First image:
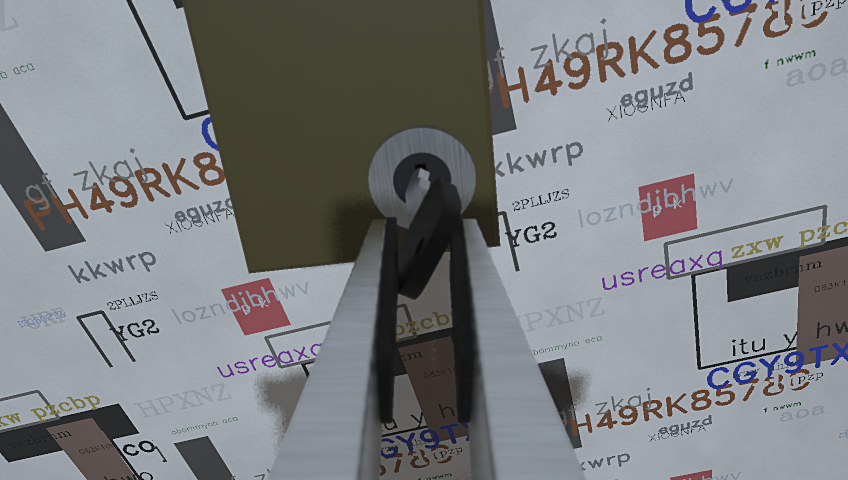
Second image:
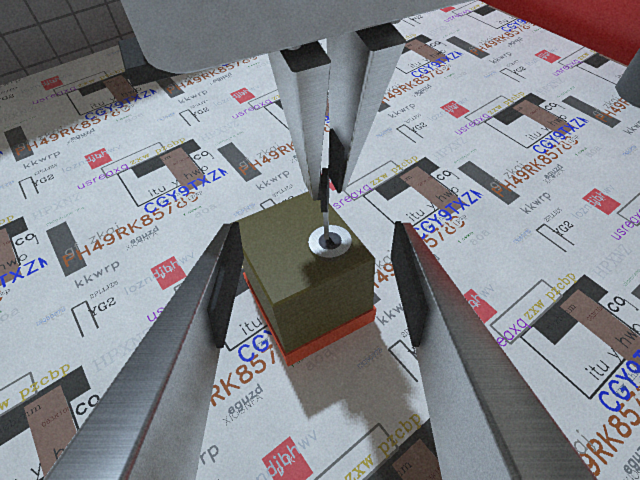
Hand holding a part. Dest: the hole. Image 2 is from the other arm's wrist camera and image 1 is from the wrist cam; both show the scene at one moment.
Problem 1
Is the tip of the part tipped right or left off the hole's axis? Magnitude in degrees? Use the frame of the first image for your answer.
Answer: Left, 2.3 deg

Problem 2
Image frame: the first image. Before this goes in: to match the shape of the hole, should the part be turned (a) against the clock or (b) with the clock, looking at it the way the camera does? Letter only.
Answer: a

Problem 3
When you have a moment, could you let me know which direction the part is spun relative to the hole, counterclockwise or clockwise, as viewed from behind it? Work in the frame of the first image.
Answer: Clockwise

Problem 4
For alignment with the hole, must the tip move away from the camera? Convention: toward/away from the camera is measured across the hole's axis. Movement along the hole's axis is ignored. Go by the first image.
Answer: Yes

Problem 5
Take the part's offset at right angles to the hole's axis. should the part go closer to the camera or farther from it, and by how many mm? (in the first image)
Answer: farther from the camera, 1.6 mm

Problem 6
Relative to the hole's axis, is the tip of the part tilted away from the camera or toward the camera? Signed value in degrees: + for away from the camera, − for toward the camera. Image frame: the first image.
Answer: +0.3

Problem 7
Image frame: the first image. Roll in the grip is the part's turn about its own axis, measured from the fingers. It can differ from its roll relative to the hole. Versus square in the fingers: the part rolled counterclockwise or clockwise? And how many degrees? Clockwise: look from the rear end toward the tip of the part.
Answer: Clockwise, 26.3 deg
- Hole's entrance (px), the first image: (422, 180)
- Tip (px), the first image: (416, 176)
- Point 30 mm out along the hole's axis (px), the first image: (423, 227)
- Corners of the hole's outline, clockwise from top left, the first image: (414, 164), (425, 163), (429, 196), (418, 198)
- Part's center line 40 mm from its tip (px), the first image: (426, 242)
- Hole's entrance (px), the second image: (330, 240)
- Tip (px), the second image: (326, 237)
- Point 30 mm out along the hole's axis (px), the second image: (326, 204)
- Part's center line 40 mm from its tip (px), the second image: (324, 186)
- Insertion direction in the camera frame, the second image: [0.08, 0.67, 0.74]
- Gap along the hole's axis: 1.6 mm
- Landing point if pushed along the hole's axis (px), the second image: (327, 239)
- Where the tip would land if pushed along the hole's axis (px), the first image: (416, 174)

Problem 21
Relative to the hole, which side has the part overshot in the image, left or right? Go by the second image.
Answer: Left
